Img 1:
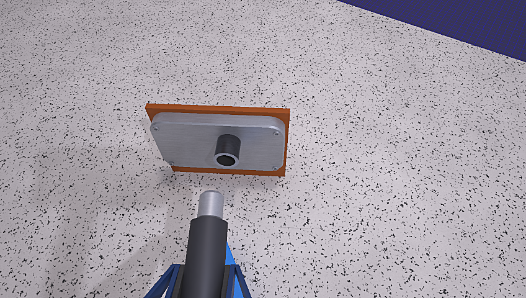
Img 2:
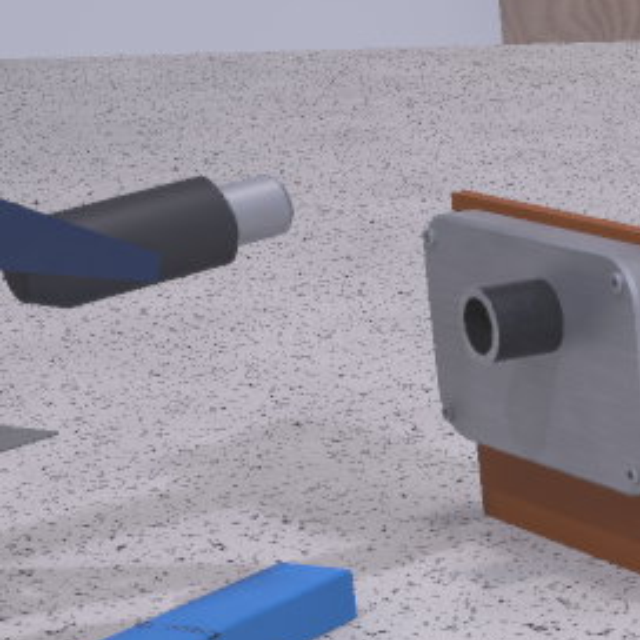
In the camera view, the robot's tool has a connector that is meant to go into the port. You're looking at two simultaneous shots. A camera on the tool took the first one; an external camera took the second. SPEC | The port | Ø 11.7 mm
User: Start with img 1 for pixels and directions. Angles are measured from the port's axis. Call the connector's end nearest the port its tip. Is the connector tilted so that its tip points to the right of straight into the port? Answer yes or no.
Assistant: no
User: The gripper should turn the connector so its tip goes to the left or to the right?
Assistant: So the tip goes to the right.
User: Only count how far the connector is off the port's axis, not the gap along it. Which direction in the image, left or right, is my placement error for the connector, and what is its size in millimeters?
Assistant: Left, 4.2 mm
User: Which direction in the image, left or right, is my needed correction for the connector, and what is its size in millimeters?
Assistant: Right, 4.2 mm
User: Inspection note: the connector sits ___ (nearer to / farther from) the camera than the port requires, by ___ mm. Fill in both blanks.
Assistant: Nearer to, 29.1 mm
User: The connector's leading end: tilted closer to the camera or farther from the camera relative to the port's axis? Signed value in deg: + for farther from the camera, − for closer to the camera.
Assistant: -6.1
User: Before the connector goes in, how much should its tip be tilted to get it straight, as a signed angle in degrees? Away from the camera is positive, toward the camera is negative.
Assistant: +6.1°
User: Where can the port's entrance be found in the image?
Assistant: (225, 160)
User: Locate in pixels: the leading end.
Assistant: (212, 193)
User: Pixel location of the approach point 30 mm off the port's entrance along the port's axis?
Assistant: (218, 204)
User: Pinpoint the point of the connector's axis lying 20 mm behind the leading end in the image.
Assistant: (208, 236)
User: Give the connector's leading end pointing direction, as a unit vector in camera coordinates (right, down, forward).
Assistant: [0.01, -0.87, 0.50]
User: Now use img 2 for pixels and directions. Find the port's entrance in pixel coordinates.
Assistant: (478, 326)
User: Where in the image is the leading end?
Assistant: (282, 202)
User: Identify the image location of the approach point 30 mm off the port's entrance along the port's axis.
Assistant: (339, 348)
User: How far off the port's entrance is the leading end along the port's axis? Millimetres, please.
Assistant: 38.8 mm
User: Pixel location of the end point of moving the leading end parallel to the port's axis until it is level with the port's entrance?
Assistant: (468, 179)
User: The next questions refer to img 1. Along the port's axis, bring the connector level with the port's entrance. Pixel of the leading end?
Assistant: (223, 129)
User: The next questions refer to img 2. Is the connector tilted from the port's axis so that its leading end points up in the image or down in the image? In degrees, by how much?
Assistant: 7.3° up
